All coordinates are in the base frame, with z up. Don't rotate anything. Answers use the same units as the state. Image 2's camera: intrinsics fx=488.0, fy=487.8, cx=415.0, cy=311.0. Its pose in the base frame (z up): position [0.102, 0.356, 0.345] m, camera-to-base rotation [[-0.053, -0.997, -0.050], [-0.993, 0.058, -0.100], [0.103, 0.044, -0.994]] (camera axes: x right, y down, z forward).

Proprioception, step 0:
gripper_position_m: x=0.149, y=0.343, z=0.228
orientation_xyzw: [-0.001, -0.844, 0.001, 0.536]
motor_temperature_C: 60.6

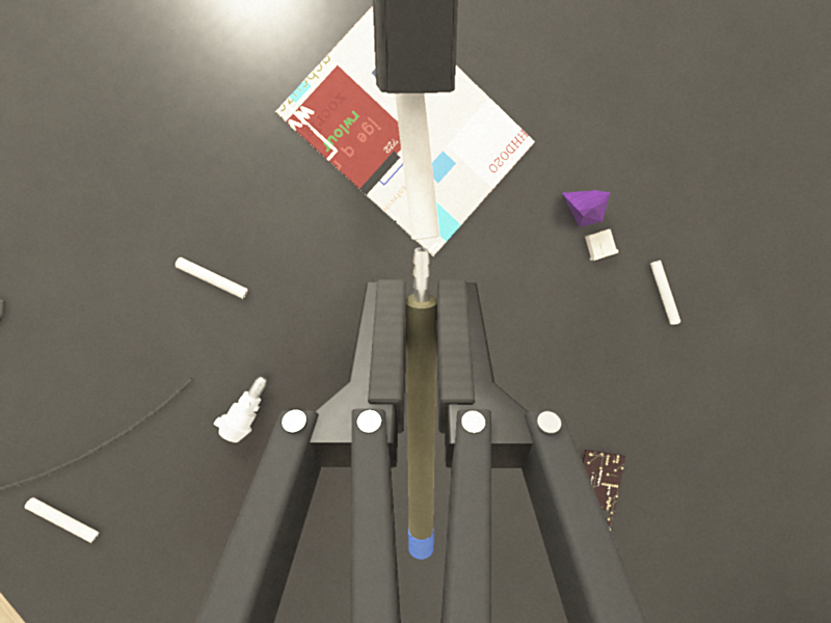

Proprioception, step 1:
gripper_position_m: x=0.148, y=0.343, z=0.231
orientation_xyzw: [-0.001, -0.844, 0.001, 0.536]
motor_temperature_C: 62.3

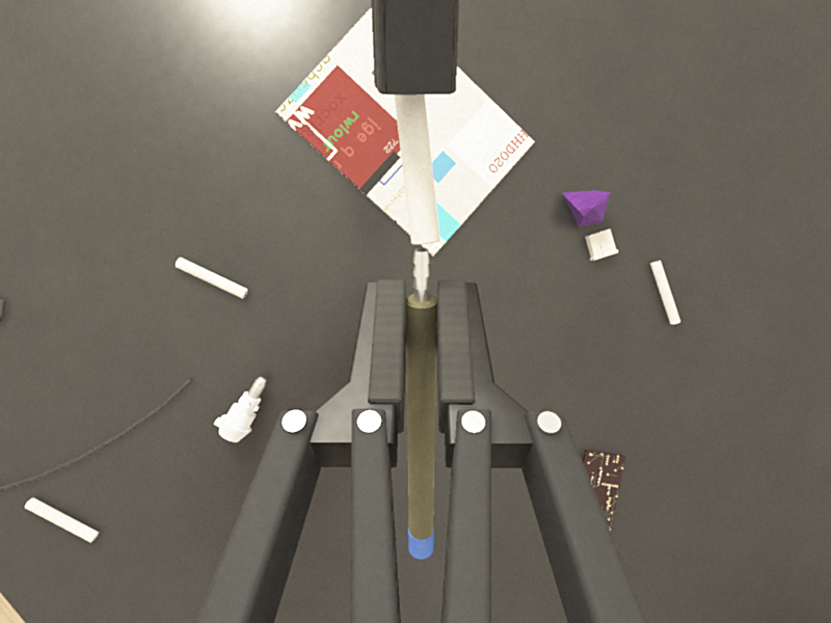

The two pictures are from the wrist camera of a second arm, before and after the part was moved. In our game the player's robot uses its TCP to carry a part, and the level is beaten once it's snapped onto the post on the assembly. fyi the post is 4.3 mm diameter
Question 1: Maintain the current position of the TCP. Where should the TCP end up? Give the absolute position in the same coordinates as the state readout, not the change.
x=0.148, y=0.343, z=0.231

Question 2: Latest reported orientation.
[-0.001, -0.844, 0.001, 0.536]

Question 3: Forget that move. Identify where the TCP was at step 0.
x=0.149, y=0.343, z=0.228
